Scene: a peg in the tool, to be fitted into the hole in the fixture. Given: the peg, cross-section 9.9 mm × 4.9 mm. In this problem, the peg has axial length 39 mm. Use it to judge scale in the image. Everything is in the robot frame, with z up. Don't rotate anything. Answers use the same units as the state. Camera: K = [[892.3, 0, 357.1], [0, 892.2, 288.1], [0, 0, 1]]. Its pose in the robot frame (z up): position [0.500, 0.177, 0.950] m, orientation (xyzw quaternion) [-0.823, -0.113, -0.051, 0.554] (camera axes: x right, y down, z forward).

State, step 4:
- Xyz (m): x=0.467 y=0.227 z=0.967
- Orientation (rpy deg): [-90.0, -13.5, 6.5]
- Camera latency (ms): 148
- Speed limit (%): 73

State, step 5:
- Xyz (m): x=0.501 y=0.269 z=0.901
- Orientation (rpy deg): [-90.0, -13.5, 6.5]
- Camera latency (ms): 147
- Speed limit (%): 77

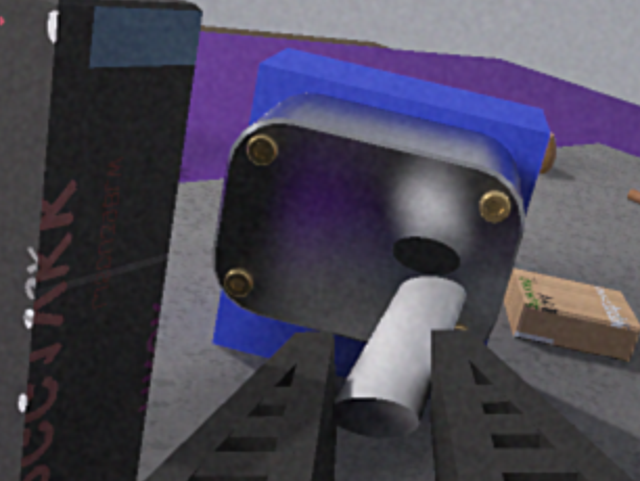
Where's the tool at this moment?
x=0.501 y=0.269 z=0.901

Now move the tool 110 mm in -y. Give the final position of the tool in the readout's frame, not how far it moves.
x=0.501 y=0.159 z=0.901

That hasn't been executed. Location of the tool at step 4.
x=0.467 y=0.227 z=0.967

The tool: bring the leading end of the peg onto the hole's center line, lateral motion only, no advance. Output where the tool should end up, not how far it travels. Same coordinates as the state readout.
x=0.499 y=0.269 z=0.902
